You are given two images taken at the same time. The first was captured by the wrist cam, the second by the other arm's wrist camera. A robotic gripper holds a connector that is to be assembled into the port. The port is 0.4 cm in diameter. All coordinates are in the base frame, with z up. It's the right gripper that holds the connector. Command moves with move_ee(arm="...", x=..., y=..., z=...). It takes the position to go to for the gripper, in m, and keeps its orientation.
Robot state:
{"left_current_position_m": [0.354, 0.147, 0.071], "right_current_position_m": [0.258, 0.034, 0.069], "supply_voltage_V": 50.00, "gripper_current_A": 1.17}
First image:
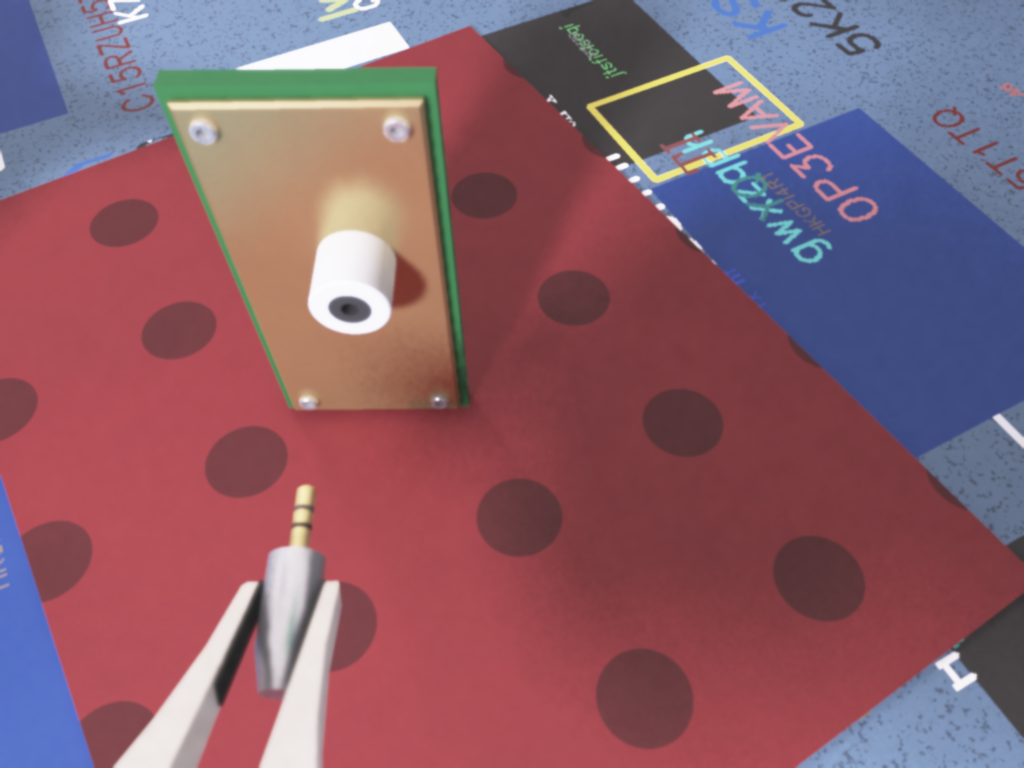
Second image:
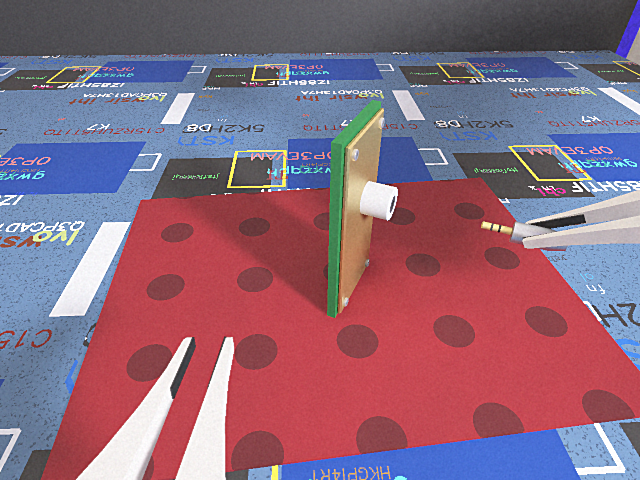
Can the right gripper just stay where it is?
move_ee(arm="right", x=0.258, y=0.034, z=0.069)
